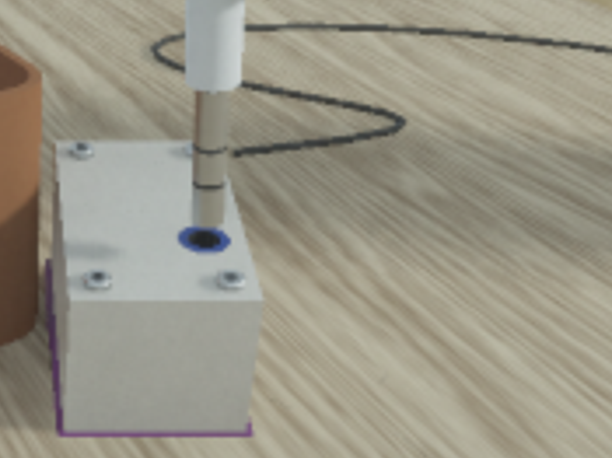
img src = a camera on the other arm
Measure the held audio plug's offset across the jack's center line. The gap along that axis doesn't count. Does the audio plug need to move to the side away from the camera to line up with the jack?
Yes
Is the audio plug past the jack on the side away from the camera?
No
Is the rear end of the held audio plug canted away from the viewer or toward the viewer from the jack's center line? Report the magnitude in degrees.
1.0° away
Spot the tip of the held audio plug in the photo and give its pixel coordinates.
(207, 223)
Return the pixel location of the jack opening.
(203, 239)
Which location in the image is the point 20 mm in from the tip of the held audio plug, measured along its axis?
(210, 129)
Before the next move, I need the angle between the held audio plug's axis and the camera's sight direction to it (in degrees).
59.6
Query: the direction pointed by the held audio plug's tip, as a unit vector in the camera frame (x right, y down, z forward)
[0.05, 0.85, 0.53]
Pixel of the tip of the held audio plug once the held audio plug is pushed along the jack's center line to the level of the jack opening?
(203, 260)
